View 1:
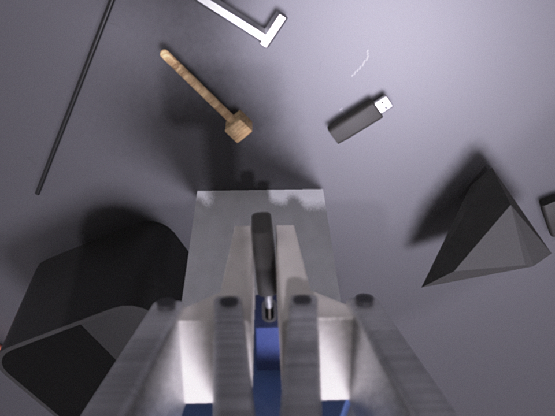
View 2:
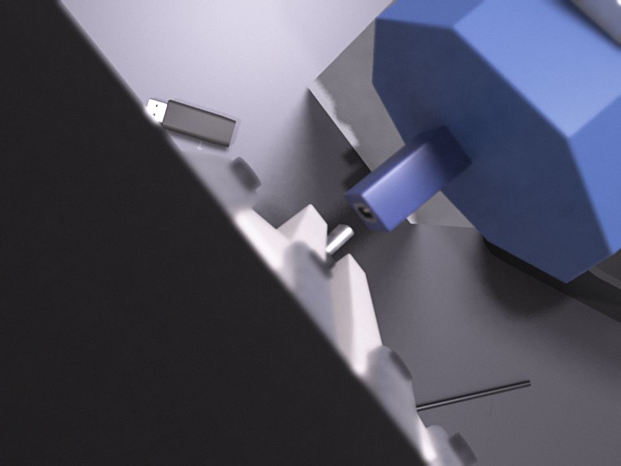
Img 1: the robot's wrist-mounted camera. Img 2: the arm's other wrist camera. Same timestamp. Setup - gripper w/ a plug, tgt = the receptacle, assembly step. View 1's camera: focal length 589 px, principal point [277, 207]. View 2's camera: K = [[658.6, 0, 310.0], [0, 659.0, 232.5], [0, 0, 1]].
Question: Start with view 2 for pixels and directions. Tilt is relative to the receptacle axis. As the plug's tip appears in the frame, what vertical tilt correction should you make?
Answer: Tip tilted down
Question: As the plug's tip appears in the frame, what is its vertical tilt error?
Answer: Tip tilted up
